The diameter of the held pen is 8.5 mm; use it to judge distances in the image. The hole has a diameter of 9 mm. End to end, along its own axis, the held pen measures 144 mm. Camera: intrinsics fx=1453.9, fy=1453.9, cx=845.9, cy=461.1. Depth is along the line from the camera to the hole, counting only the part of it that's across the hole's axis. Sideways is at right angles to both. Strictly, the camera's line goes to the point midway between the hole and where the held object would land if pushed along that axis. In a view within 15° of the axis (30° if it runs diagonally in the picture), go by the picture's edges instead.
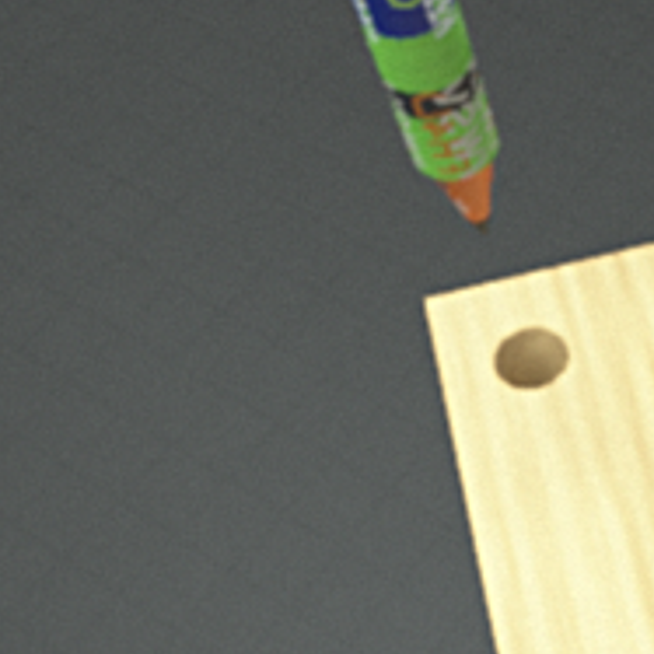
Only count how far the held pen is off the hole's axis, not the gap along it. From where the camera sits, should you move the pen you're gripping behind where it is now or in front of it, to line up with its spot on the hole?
In front

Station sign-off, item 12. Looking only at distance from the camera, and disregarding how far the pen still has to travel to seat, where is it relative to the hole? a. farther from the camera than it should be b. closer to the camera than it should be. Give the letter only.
a
